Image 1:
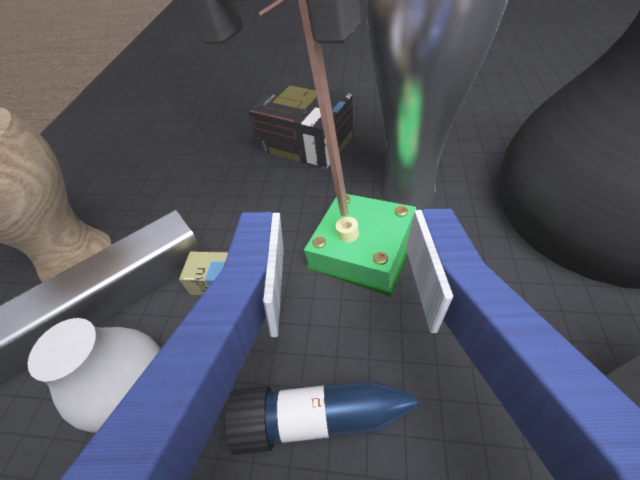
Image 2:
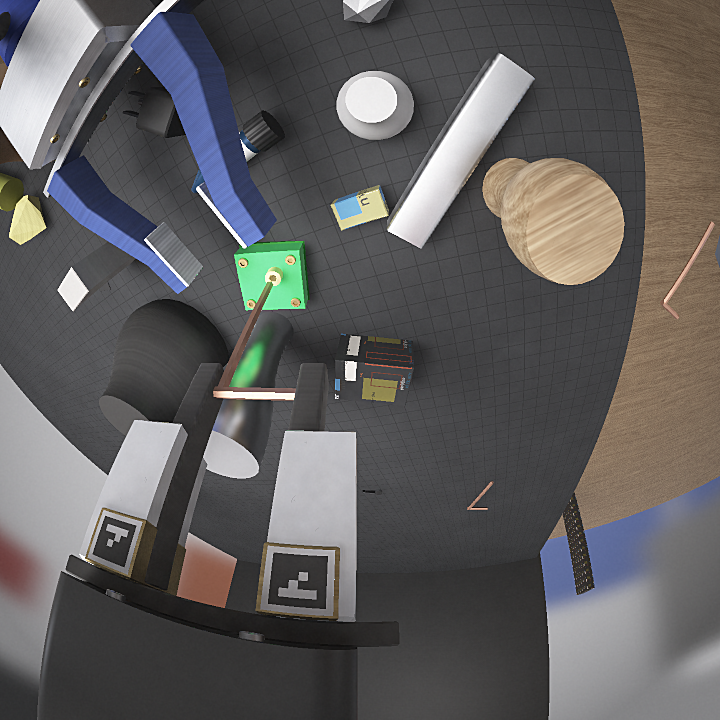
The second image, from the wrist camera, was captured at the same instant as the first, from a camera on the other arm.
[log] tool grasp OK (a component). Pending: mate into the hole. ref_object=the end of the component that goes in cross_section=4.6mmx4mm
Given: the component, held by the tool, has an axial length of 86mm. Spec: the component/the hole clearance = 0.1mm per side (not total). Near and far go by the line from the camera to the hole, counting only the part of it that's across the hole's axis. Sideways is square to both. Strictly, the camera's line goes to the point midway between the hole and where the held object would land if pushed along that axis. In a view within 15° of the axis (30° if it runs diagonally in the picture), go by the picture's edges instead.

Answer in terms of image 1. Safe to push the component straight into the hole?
Yes. It's lined up and straight, so guide it straight in.
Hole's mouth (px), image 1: (346, 224)
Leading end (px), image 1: (344, 213)
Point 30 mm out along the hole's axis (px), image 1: (337, 172)
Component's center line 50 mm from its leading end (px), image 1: (325, 107)
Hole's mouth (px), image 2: (272, 278)
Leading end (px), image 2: (269, 284)
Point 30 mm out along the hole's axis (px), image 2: (259, 304)
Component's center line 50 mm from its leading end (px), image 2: (244, 337)
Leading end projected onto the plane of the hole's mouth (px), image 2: (272, 278)
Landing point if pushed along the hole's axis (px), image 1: (346, 224)
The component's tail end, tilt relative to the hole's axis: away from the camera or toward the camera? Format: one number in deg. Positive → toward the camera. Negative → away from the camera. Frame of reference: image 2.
0
